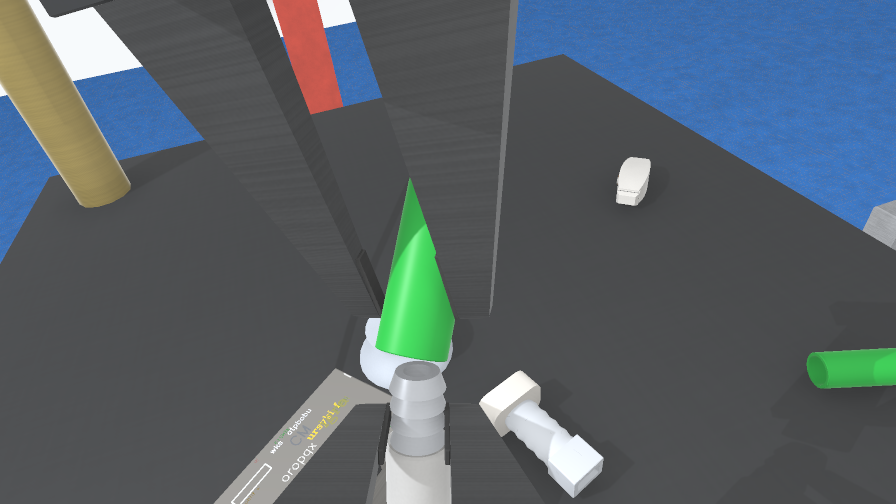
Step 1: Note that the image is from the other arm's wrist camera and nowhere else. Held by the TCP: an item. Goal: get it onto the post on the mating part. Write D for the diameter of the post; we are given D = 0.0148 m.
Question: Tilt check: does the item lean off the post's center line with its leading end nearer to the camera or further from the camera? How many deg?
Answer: Nearer, 18 degrees

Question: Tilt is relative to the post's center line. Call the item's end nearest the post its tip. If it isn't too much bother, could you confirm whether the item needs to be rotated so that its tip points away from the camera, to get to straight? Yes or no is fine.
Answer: Yes

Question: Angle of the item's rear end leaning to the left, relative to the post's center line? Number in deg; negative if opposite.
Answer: -12

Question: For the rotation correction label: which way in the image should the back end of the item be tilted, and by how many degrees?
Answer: Left, 12°

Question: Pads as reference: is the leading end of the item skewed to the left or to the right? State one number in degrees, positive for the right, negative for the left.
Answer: -10
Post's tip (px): (417, 370)
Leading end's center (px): (411, 354)
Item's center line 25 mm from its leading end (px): (430, 257)
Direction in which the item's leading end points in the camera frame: [-0.19, 0.98, -0.11]
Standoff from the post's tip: 5 mm
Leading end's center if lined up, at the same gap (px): (417, 353)
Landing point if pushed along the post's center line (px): (411, 371)
